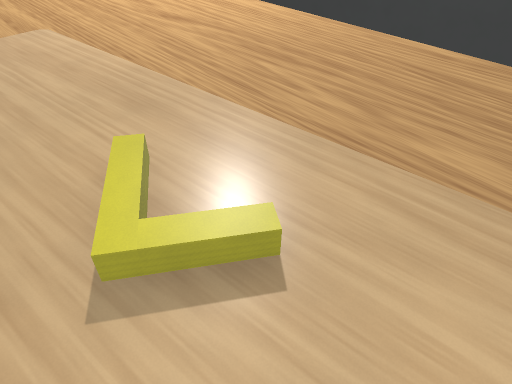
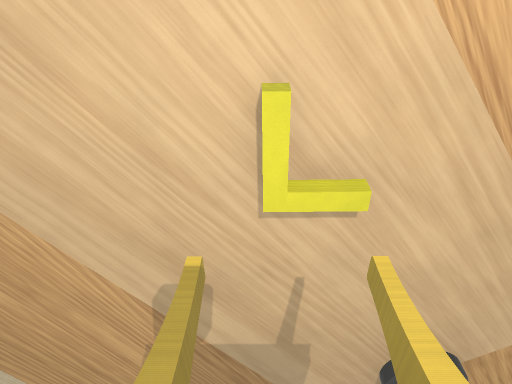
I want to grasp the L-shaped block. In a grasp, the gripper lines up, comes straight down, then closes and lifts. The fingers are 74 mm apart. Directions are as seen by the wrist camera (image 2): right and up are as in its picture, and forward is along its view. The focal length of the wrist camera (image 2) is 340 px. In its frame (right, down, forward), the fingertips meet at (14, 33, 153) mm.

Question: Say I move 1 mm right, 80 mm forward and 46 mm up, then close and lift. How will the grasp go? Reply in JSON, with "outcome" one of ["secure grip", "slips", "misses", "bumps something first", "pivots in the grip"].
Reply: {"outcome": "secure grip"}

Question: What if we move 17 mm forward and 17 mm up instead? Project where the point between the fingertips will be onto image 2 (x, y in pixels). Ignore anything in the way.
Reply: (283, 224)

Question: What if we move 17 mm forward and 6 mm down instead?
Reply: (283, 270)

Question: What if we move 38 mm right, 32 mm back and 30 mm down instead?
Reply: (400, 372)

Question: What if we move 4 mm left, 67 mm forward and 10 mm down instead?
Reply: (271, 259)

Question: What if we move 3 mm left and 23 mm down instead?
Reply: (280, 317)

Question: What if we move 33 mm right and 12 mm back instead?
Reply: (367, 272)

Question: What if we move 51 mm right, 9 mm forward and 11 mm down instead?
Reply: (392, 286)

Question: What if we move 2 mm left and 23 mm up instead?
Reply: (281, 215)
